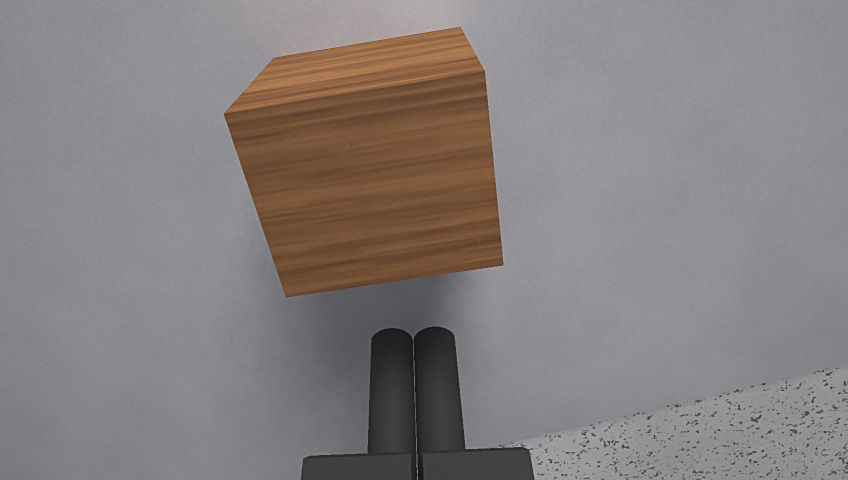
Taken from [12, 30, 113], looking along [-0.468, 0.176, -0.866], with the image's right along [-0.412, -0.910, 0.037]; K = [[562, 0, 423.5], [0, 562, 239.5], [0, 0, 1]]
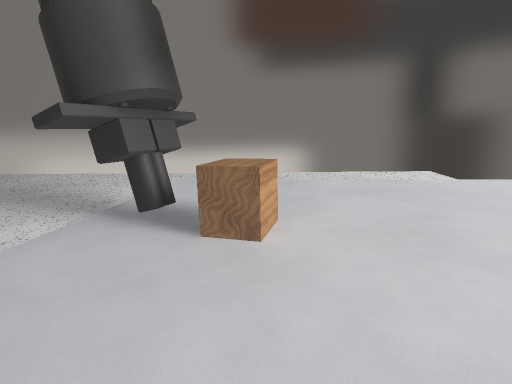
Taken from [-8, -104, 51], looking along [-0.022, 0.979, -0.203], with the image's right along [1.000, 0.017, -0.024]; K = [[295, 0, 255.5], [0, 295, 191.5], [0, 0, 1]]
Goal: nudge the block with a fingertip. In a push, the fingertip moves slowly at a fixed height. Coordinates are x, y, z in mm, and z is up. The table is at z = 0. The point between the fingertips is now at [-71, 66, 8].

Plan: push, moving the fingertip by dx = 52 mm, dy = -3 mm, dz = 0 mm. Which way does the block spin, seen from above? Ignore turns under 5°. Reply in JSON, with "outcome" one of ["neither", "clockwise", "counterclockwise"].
{"outcome": "clockwise"}

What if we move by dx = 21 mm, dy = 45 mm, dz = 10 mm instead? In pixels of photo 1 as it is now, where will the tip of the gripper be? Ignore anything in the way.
[190, 381]
